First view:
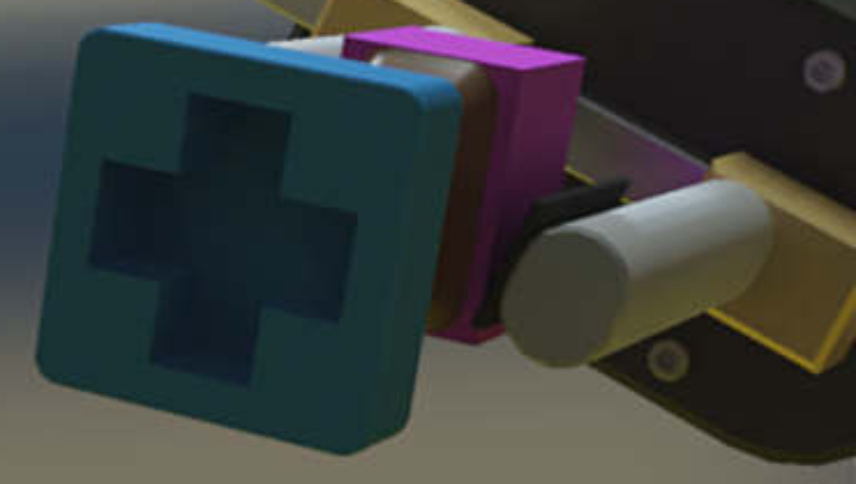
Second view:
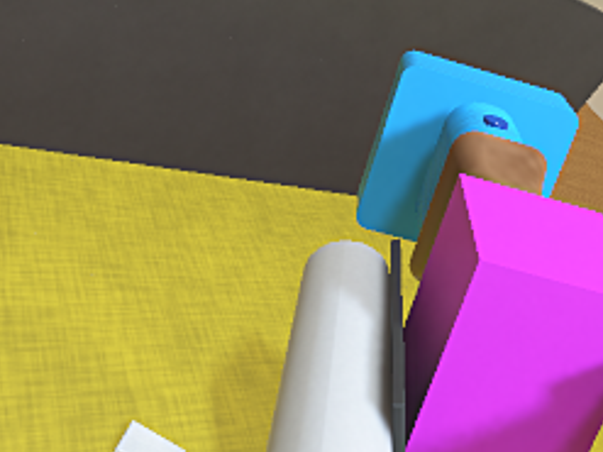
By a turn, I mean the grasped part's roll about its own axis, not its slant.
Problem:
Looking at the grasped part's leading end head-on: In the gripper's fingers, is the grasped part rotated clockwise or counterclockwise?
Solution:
Counterclockwise

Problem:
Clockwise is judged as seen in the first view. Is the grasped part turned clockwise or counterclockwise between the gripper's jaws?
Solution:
Counterclockwise

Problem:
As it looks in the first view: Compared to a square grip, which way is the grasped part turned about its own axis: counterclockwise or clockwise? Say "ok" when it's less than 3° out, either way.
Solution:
Counterclockwise
